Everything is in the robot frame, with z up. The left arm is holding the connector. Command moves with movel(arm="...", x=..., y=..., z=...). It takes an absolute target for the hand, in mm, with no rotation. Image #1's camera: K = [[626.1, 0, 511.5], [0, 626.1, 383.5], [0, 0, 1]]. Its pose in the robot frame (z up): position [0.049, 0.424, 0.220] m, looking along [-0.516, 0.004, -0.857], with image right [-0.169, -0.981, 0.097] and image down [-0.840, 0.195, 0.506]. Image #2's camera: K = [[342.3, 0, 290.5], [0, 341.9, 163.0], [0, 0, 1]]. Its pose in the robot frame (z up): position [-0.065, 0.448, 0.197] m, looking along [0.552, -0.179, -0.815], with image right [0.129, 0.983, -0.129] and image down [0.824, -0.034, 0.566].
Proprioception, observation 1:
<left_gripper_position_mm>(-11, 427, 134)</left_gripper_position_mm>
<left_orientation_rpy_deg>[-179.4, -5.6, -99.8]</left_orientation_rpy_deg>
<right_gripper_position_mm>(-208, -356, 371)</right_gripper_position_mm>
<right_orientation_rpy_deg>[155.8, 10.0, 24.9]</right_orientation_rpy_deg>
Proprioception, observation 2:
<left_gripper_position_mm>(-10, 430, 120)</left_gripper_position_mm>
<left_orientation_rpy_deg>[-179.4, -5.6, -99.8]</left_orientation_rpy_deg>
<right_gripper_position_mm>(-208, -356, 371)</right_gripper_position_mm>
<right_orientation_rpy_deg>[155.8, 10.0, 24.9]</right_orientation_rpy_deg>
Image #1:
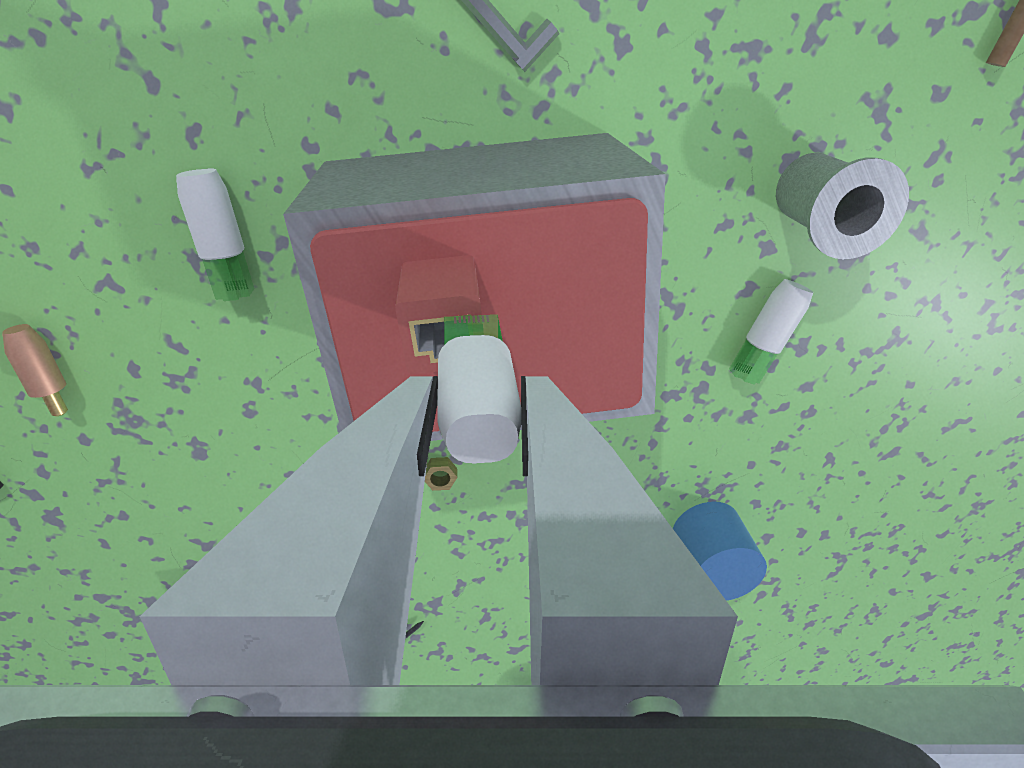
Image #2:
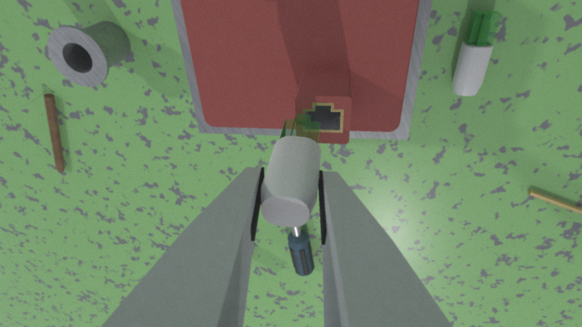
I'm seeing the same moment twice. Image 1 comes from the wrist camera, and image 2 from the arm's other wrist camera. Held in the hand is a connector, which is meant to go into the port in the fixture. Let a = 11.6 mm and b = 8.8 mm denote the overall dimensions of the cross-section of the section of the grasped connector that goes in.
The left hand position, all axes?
(-10, 430, 120)
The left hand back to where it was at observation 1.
movel(arm="left", x=-11, y=427, z=134)
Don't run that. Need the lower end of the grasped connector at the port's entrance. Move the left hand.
movel(arm="left", x=-11, y=437, z=118)
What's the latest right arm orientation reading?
[155.8, 10.0, 24.9]
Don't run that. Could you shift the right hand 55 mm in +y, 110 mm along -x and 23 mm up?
movel(arm="right", x=-318, y=-301, z=394)
